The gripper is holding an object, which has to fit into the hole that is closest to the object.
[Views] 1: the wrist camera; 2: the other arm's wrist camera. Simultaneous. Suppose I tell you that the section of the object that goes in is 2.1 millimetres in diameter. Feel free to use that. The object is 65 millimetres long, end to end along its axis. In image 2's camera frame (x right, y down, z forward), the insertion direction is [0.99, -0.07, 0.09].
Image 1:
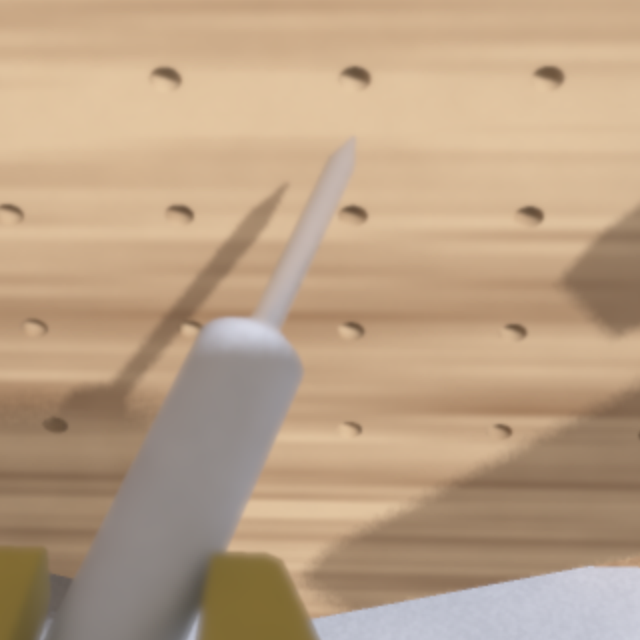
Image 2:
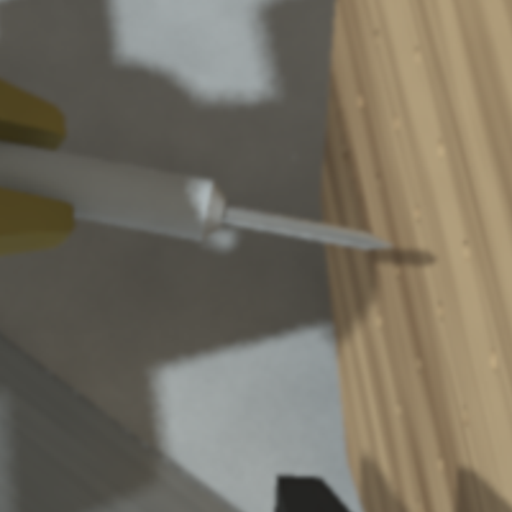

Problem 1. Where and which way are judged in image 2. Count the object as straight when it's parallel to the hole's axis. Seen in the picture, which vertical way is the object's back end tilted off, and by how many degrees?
Up, 15°

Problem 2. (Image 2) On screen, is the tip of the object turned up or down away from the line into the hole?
down

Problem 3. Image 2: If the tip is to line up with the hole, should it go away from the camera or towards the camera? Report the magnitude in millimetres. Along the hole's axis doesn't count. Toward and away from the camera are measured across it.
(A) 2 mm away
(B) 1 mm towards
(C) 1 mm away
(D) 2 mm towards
A

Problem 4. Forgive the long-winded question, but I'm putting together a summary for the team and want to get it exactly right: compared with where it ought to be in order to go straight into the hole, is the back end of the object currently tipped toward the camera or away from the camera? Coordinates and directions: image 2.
Away

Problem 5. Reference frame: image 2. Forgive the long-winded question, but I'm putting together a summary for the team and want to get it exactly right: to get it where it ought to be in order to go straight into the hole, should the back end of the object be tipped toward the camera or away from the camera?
Toward
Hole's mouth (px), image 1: (354, 79)
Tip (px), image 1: (353, 137)
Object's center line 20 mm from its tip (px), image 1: (258, 338)
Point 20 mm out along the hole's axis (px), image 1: (352, 269)
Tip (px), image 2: (392, 245)
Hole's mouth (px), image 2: (466, 250)
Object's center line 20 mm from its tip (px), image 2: (222, 213)
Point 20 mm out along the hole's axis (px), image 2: (297, 262)
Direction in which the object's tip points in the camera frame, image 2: [0.98, 0.19, -0.07]
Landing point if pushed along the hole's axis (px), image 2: (470, 240)
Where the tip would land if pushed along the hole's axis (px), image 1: (354, 55)
